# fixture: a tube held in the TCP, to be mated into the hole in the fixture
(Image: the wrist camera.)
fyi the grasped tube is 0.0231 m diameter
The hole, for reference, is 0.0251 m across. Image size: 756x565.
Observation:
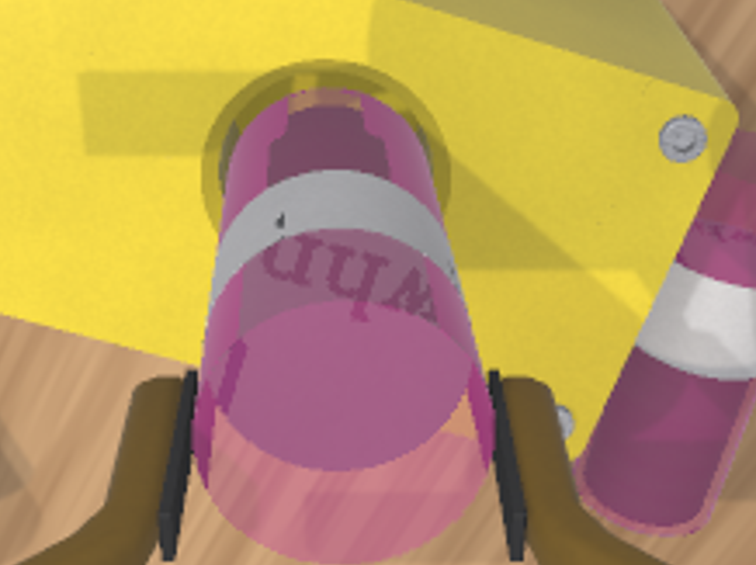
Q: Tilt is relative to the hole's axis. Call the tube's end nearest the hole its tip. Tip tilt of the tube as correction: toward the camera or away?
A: As correction, the tip should be tilted 4° toward the camera.
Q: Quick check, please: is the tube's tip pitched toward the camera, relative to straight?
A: No
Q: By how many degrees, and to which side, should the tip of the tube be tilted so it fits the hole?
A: 2° to the right
